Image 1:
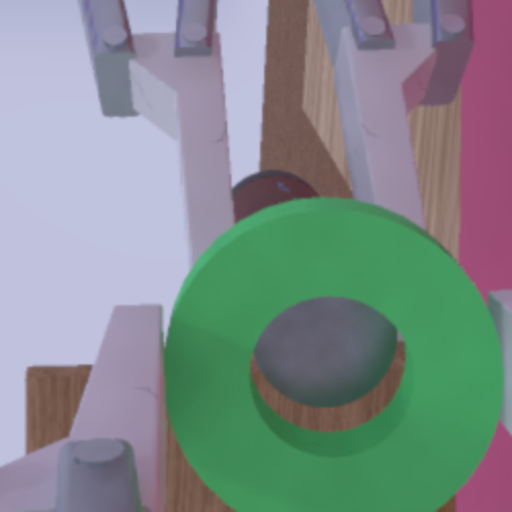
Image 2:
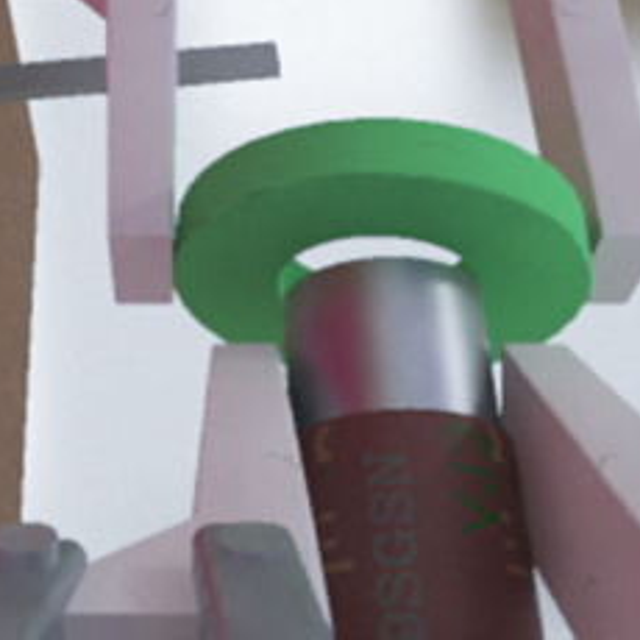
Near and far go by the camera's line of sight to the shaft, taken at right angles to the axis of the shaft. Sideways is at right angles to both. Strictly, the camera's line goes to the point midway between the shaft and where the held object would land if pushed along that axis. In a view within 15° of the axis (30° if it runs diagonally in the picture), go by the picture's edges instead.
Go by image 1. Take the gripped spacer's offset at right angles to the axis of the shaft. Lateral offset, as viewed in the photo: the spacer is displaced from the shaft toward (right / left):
Left
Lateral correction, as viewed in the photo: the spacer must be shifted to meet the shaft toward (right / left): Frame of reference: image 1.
Right
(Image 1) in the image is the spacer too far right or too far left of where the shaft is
too far left
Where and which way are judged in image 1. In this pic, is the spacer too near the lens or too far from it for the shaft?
Too far
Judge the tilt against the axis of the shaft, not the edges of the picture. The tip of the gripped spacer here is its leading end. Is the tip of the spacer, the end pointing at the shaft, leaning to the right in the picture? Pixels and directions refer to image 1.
Yes
